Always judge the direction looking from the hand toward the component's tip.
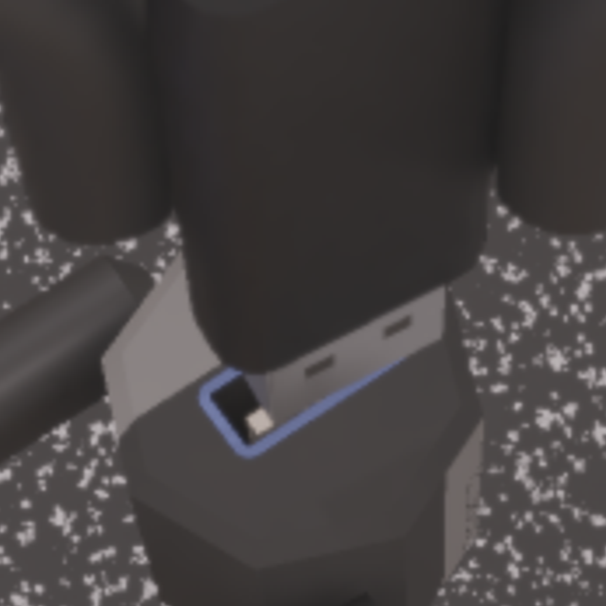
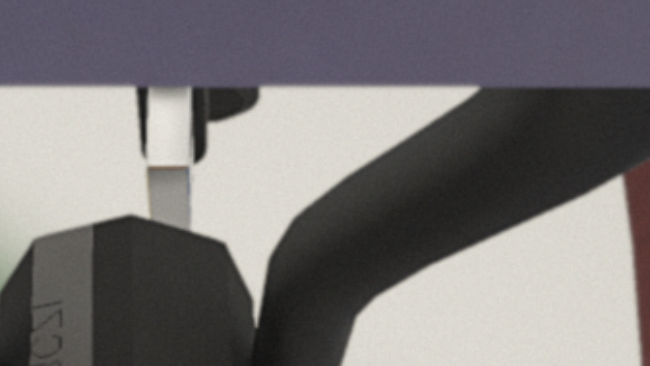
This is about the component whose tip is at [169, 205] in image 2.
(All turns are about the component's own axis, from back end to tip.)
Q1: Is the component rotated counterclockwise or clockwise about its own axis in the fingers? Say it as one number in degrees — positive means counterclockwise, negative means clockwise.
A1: 28
